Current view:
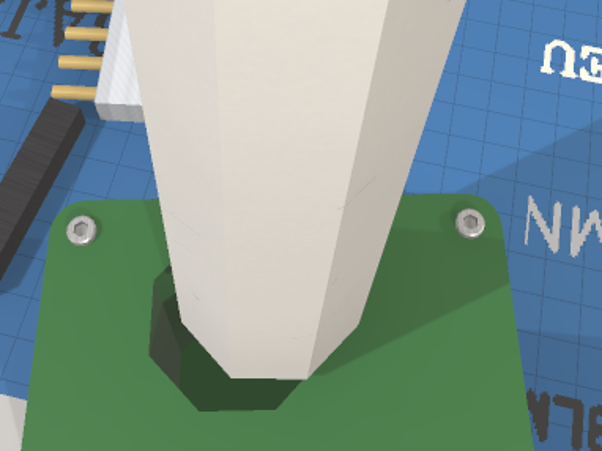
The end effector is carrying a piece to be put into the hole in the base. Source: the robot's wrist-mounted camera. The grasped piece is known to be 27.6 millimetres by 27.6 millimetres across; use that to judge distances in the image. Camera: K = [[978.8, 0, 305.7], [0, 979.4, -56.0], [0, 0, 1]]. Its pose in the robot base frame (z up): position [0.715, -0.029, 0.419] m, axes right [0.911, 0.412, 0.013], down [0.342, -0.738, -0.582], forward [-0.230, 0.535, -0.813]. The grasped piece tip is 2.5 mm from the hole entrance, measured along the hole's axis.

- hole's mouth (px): (239, 315)
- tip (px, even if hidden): (271, 287)
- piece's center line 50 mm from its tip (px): (280, 156)
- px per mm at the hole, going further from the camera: 6.4
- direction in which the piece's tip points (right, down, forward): [-0.05, 0.59, 0.80]
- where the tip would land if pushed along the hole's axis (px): (271, 292)

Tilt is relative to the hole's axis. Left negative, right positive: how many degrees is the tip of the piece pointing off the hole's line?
-2°

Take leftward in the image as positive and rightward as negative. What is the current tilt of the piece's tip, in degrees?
2°

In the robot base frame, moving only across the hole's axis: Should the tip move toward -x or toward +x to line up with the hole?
-x

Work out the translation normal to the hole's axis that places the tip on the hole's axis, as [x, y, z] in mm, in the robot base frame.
[-3.1, -5.4, 0.0]

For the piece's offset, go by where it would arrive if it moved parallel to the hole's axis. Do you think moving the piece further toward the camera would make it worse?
No

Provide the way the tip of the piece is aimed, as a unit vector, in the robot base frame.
[-0.03, -0.03, -1.00]

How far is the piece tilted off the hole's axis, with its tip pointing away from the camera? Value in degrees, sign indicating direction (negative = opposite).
-1

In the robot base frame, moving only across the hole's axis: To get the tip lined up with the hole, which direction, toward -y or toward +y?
-y

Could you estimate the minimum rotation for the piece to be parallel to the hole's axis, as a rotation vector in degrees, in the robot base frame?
[2, -2, 0]
